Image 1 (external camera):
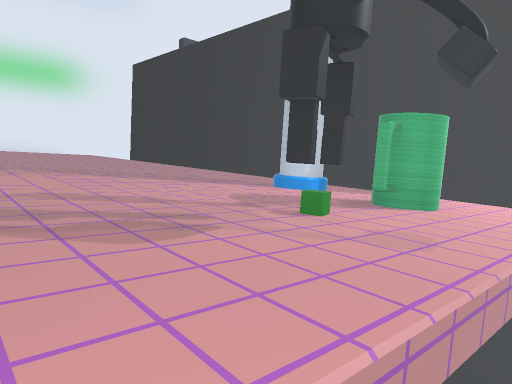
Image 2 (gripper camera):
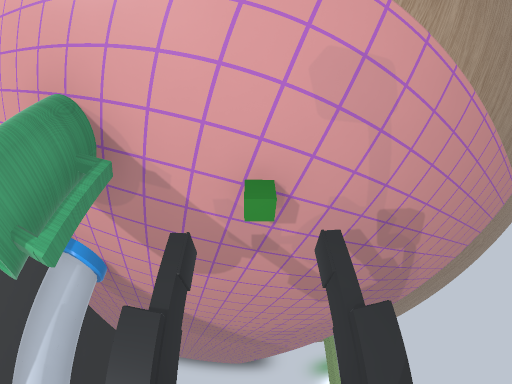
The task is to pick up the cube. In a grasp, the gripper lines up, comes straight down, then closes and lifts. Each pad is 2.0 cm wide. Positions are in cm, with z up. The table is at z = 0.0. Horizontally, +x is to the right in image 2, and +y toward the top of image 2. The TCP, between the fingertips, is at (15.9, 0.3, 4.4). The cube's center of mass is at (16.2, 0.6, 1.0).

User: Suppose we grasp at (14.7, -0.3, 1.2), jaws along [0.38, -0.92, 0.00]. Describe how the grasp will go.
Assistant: It slips out as the fingers close.
